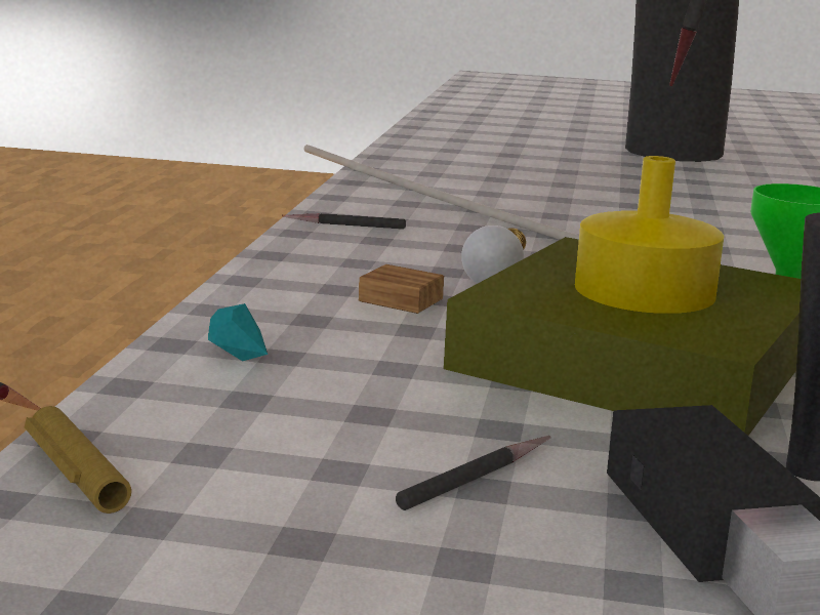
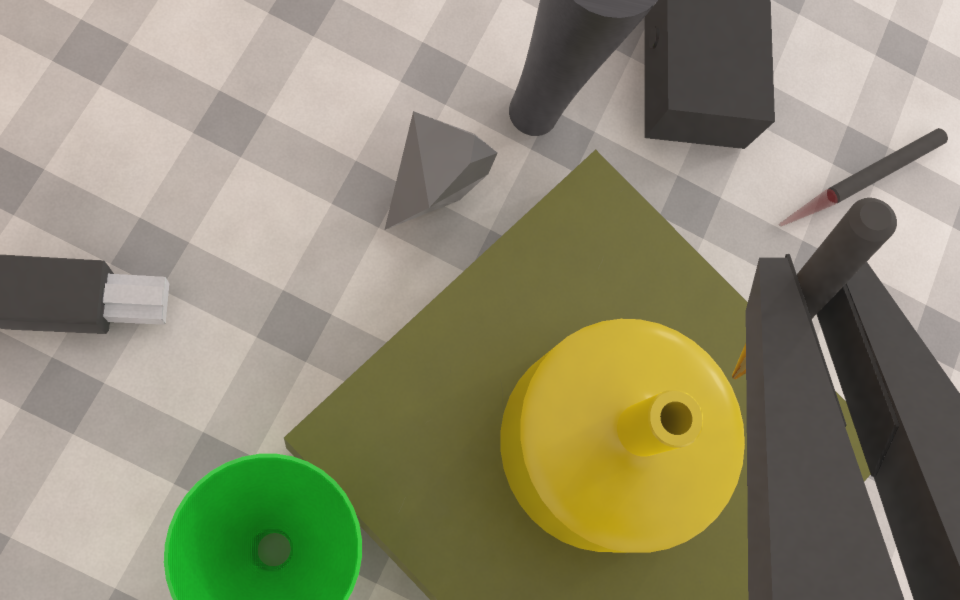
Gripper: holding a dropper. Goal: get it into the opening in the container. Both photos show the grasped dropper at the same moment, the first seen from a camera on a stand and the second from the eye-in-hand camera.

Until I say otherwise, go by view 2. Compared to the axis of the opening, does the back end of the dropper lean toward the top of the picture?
Yes
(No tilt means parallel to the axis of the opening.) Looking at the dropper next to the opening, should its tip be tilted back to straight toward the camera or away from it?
Its tip should be tilted back toward the camera.
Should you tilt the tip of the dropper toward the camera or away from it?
toward
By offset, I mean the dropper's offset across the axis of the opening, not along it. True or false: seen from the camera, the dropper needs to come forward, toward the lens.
True
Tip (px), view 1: [670, 85]
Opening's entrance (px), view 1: [659, 158]
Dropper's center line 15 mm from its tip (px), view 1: [684, 45]
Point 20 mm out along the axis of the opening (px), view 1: [665, 105]
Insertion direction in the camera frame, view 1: [-0.04, 0.95, 0.32]
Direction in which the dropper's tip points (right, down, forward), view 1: [-0.23, 0.90, 0.36]
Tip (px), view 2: [734, 376]
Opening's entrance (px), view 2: [676, 418]
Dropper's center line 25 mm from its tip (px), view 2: [772, 333]
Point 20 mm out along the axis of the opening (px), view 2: [714, 405]
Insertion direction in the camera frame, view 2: [-0.17, 0.24, 0.96]
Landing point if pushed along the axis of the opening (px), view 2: [679, 398]
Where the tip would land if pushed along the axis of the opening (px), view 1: [662, 161]
